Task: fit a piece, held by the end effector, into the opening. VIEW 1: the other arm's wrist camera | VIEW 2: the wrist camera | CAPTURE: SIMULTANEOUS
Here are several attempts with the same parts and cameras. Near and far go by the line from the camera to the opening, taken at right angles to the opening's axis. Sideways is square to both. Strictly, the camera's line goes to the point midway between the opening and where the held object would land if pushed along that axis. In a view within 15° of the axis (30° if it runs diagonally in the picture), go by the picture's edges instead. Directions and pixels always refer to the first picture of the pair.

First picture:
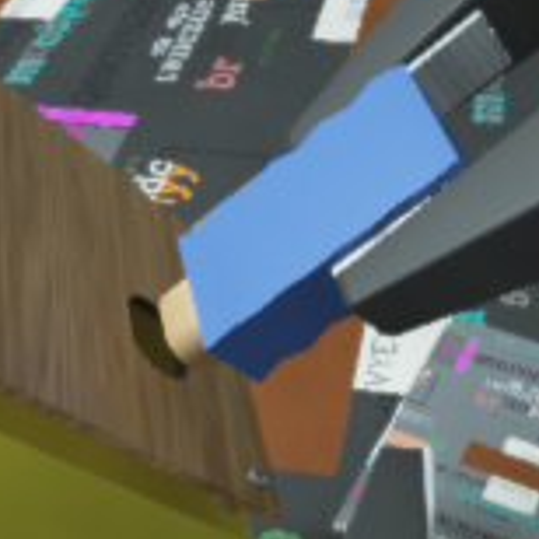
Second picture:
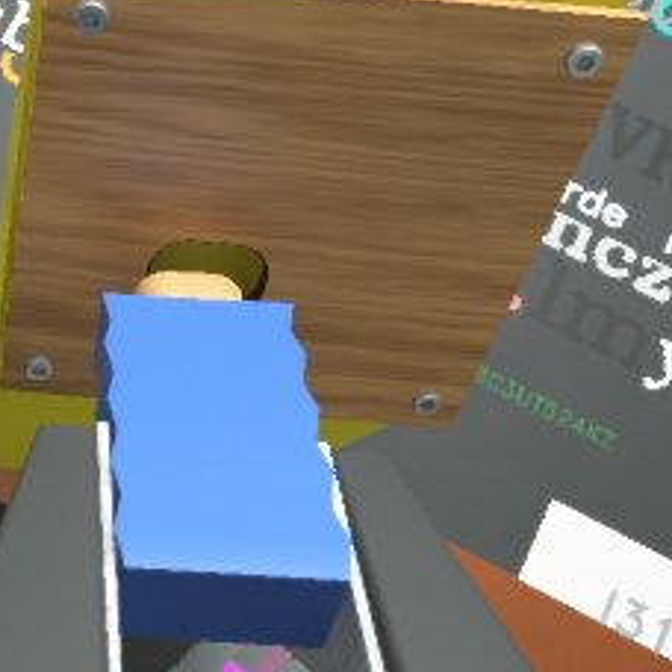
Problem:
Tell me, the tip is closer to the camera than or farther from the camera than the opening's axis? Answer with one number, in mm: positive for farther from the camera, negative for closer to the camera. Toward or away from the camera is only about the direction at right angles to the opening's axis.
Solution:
-2.2
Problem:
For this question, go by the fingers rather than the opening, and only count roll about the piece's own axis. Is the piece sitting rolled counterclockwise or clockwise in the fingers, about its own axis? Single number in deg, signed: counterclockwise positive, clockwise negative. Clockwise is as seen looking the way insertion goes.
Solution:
+2
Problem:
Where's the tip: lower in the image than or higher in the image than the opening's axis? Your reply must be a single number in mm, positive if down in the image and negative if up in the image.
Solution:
+2.4
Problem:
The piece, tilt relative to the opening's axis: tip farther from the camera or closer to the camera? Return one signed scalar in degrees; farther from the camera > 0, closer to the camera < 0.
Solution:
0
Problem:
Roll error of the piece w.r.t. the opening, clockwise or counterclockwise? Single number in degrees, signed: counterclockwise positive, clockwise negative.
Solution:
+2
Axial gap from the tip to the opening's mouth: 4.9 mm

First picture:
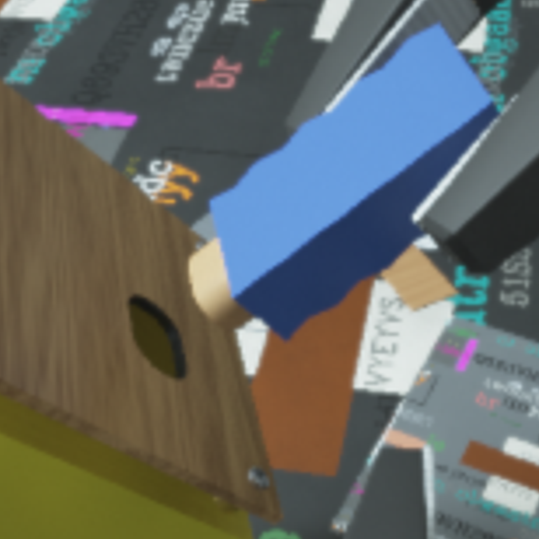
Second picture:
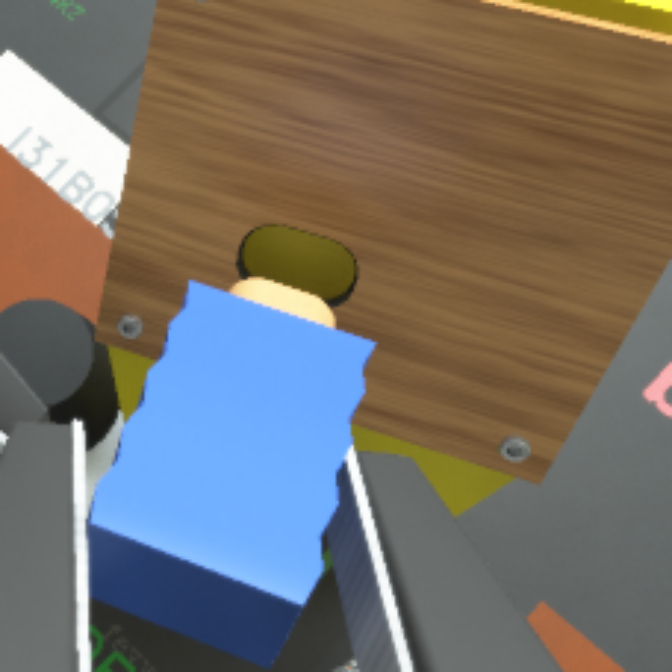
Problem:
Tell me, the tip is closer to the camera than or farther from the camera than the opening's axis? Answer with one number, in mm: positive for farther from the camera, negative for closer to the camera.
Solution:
+0.1
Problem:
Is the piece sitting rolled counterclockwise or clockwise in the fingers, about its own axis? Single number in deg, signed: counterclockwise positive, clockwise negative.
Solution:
-2
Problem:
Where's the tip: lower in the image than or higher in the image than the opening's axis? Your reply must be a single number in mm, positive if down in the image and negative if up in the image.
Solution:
+0.1
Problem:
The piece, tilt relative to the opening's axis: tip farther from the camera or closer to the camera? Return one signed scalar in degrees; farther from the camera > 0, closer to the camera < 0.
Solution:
-1
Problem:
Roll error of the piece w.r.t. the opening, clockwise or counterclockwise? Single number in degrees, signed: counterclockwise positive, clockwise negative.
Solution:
-3
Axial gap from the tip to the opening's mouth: 11.9 mm

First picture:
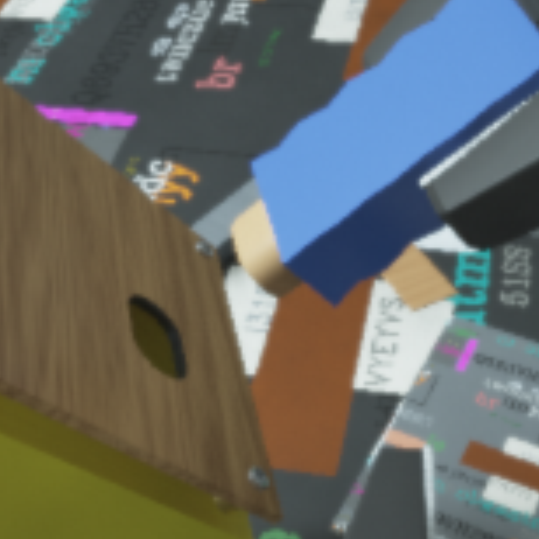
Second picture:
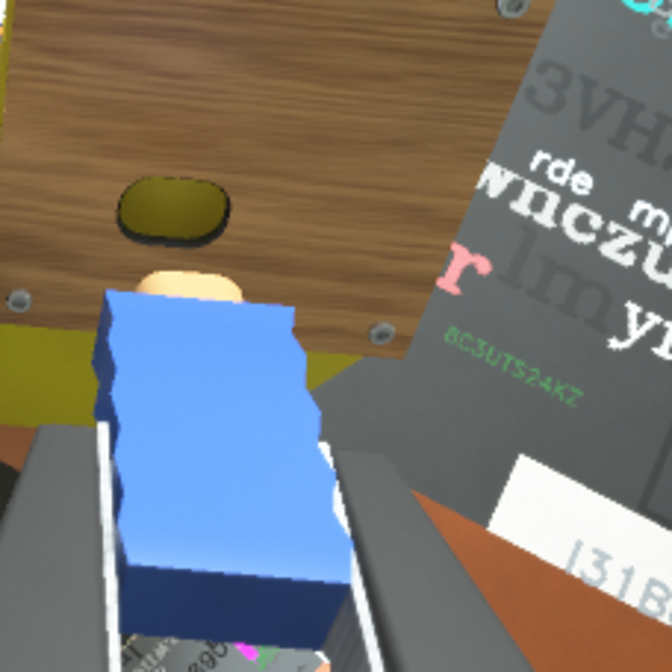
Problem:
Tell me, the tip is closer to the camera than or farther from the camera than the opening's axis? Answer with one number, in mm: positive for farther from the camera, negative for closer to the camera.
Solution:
0.0
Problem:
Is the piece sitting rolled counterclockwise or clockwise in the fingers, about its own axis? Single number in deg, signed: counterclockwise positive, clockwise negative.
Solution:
0
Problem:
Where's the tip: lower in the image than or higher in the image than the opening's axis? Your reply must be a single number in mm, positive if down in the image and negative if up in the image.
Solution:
0.0
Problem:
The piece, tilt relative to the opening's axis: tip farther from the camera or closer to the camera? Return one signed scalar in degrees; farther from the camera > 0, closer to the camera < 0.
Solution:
0
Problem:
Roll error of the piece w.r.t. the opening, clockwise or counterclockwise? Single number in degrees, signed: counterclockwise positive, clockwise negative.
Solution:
0
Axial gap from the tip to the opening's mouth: 21.3 mm

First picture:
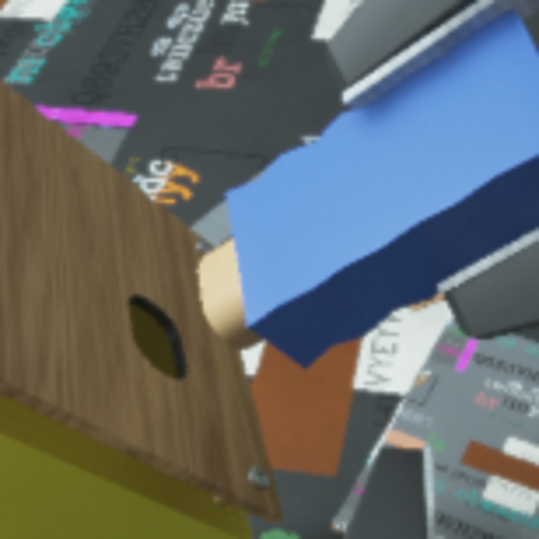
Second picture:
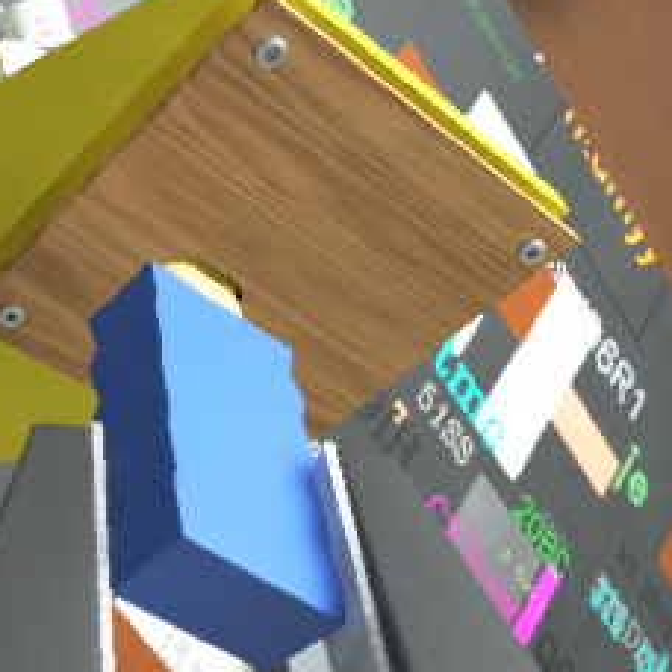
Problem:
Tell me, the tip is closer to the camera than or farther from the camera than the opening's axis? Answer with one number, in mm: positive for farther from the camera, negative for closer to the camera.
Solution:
-16.4
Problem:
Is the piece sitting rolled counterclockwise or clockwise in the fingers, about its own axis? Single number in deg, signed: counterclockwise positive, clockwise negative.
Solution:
-31
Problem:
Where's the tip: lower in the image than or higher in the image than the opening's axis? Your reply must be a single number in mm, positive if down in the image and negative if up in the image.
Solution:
+2.2
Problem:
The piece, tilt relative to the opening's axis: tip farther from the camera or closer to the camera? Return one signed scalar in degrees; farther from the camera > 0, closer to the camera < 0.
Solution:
+3
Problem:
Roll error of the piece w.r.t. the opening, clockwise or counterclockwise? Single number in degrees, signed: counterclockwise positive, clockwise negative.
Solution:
+2
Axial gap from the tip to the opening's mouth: 19.0 mm
